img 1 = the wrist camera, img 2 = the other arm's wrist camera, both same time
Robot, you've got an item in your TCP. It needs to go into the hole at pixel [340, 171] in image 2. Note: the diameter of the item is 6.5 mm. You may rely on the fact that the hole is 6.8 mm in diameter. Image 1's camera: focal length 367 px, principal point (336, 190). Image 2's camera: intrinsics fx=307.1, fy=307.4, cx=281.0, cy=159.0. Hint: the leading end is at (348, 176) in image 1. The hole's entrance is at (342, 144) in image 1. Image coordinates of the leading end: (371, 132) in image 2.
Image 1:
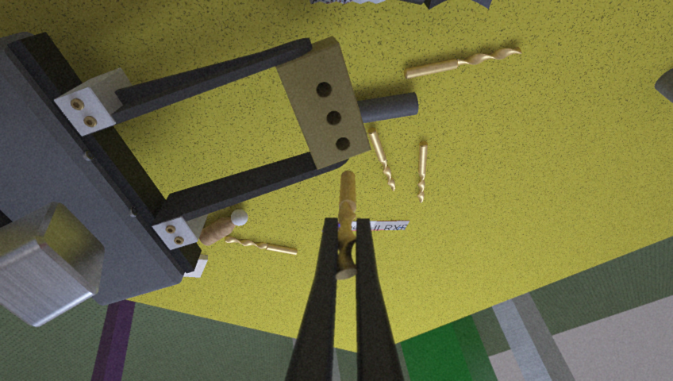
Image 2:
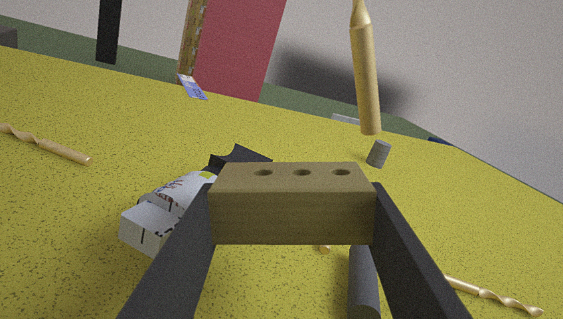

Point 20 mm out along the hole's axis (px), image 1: (350, 163)
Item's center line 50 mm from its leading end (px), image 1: (347, 230)
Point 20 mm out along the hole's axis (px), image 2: (342, 115)
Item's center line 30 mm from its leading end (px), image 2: (361, 36)
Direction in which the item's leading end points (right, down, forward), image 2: [0.21, 0.89, 0.41]
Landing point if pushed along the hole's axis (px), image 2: (368, 174)
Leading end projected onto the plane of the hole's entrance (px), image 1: (342, 162)
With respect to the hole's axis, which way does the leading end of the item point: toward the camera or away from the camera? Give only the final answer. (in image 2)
Away
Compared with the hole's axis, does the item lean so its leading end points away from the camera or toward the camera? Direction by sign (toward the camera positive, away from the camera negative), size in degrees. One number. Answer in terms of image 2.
-10
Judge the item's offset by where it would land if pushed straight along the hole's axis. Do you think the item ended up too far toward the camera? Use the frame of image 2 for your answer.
Yes
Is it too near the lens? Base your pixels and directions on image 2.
Yes
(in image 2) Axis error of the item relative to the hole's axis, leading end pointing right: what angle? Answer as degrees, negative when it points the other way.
9
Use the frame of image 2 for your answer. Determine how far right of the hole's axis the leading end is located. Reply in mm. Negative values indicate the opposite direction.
10
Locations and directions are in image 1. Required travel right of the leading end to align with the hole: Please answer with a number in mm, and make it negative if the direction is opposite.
3
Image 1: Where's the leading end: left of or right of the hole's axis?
Left
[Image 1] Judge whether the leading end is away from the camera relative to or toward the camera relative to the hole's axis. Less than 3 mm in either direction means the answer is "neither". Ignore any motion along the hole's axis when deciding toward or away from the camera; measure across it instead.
Away
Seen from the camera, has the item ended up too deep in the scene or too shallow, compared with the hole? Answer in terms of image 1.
Too deep
